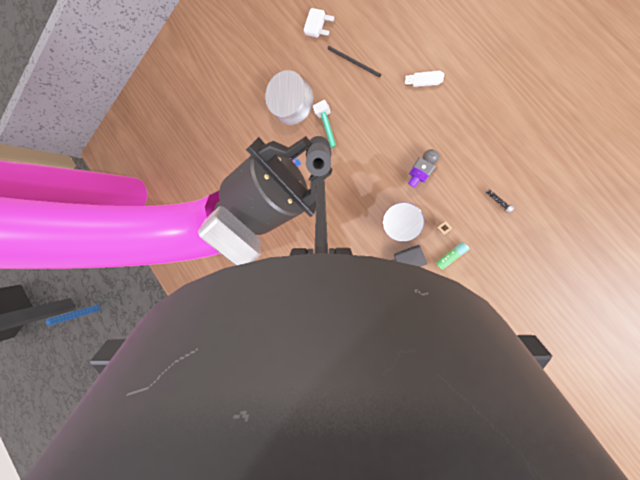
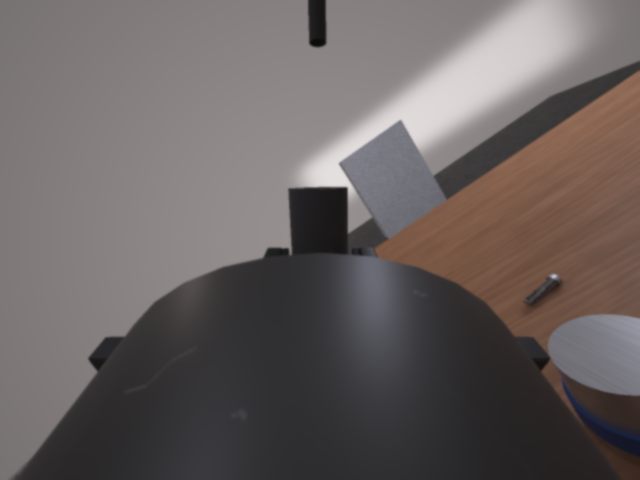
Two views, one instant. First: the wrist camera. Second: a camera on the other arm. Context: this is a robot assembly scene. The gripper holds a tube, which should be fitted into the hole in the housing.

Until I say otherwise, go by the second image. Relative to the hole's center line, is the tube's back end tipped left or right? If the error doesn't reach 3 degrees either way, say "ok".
ok

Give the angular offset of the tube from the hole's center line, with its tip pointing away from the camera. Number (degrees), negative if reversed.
0

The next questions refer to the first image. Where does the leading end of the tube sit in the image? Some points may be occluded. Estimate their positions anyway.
(320, 182)

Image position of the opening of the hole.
(318, 163)

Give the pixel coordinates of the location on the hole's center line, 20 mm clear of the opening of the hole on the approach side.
(318, 170)

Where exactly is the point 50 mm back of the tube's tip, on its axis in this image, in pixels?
(320, 214)

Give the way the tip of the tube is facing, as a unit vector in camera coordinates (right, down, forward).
[-0.01, -0.53, 0.85]

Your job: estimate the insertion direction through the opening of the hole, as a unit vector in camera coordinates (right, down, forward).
[-0.01, -0.53, 0.85]

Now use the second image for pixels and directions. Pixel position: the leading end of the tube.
(317, 43)

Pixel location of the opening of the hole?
(318, 187)

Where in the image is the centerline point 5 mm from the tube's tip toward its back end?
(317, 25)

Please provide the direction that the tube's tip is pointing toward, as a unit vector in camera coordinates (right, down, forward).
[0.02, 0.97, 0.23]

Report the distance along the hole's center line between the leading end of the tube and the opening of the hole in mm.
47.2 mm

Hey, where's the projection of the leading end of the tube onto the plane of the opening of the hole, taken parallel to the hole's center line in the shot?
(321, 187)

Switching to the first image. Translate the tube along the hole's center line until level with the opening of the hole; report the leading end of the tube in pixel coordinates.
(320, 163)
